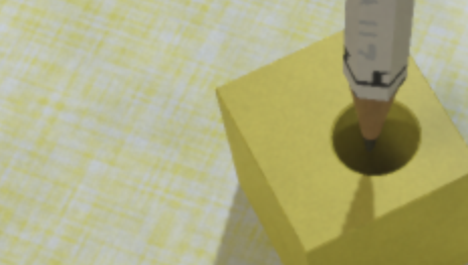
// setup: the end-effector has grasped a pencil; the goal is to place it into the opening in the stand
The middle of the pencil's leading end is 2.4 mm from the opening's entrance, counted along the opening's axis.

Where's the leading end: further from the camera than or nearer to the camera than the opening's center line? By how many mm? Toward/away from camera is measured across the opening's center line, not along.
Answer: 3.9 mm nearer

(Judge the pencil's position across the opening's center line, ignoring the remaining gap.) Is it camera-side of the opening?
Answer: Yes.

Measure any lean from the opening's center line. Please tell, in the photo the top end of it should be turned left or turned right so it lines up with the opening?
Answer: left
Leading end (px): [369, 149]
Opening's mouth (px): [375, 136]
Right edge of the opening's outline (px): [419, 132]
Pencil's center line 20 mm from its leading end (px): [373, 87]
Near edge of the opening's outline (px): [379, 174]
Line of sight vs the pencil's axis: 30°
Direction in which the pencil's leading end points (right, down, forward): [-0.02, 0.47, 0.88]
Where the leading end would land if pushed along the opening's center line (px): [370, 155]
